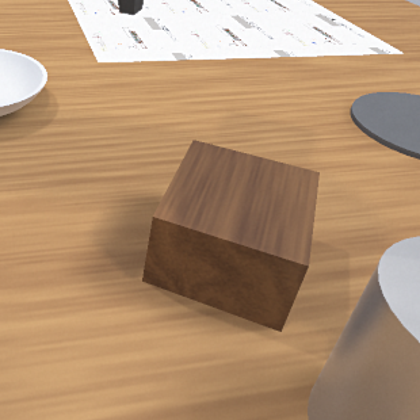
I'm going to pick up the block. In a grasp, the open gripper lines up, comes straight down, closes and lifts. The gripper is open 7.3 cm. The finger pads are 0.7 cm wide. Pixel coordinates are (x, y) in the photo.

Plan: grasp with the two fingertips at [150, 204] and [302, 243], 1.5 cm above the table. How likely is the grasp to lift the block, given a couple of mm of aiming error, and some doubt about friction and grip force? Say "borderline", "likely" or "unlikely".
borderline
